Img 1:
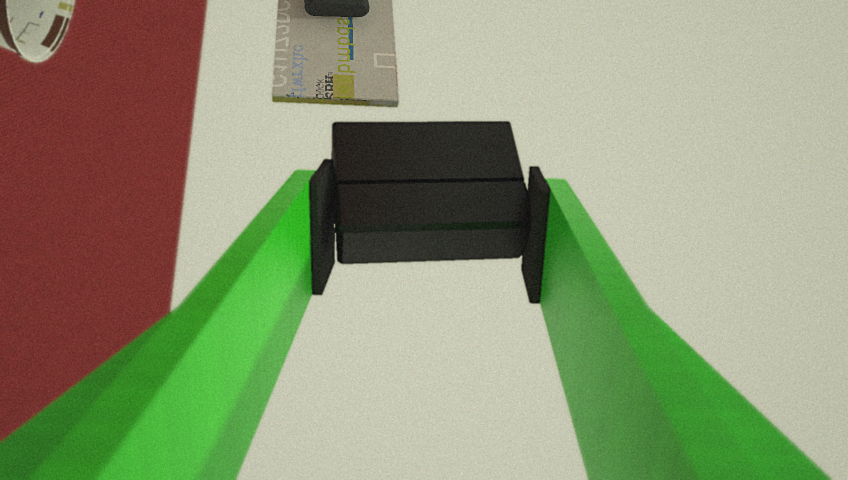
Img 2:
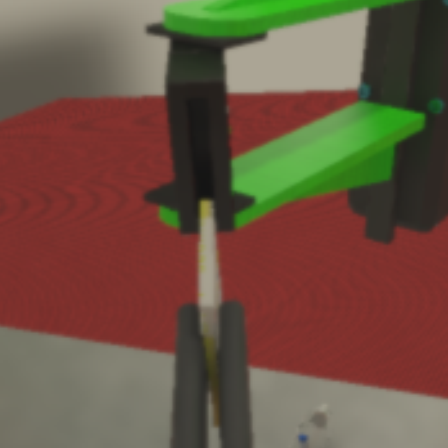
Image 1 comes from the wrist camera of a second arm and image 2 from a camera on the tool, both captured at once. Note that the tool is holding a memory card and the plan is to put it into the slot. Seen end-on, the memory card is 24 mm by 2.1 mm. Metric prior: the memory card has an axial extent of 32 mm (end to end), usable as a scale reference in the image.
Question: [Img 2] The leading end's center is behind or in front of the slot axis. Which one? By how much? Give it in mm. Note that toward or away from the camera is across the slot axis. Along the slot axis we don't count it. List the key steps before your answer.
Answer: Img 2: leading end at (211, 256), slot at (201, 161)
Img 1: leading end at (336, 101), slot at (419, 140)
Let g be the gap along the axis, d the offset away from img 2's camera, and s the offset to the right in img 2
s ≈ 1.9 mm
In img 2 it looks 17.7 mm out along the axis: 0.48 g + 0.88 d - 0.01 s = 17.7
In img 1 it looks 9.6 mm out along the axis: 0.75 g + 0.09 d + 0.66 s = 9.6
Solving: g = 9.3 mm, d = 15.1 mm
So: behind, 15.1 mm

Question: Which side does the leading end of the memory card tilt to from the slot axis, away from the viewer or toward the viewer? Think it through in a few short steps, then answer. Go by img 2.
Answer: If it were straight, the memory card would be seen about 35° from end-on
It's seen about 33° from end-on
Its back end leans 35 - 33 = 2° toward the viewer, so its leading end points away from the viewer
So: away

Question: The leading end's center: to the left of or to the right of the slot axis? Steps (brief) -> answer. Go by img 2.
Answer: Leading end at (211, 256), slot at (201, 161)
Gap along the axis ≈ 9.2 mm
Pushed straight in, it lands at (211, 229)
Its miss has a component of 10.0 px to the right
Scale that way ≈ 5.21 px/mm
Offset = 10.0 / 5.21 = 1.9 mm
So: right

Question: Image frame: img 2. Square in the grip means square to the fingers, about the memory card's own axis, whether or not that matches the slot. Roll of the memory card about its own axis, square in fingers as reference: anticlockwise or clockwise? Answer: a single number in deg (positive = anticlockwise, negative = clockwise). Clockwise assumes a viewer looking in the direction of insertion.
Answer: 0

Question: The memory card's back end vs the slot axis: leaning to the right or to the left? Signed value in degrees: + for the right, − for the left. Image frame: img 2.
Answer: 0

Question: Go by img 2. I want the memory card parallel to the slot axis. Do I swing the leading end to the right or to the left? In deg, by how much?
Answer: 0°

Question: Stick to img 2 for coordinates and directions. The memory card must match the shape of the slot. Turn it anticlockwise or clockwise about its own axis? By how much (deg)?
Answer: clockwise, 1°

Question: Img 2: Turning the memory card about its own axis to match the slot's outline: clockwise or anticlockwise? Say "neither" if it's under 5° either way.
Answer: neither

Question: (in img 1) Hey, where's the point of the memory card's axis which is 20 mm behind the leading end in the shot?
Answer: (335, 31)

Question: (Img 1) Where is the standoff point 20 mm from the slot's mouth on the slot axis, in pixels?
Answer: (408, 66)

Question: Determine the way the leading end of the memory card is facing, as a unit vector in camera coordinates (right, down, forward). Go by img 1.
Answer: [0.07, 0.83, -0.56]

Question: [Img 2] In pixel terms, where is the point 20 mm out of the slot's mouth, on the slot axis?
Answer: (201, 219)

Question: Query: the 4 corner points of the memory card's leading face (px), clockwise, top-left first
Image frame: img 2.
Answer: (200, 200), (212, 200), (222, 307), (211, 308)

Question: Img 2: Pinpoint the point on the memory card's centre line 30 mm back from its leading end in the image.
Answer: (213, 360)

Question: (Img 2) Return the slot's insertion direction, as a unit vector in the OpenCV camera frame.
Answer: [-0.06, -0.50, 0.86]

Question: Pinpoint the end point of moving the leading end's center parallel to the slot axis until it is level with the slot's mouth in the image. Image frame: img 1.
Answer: (338, 137)

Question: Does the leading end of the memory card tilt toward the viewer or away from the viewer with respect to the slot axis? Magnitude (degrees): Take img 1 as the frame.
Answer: 0°
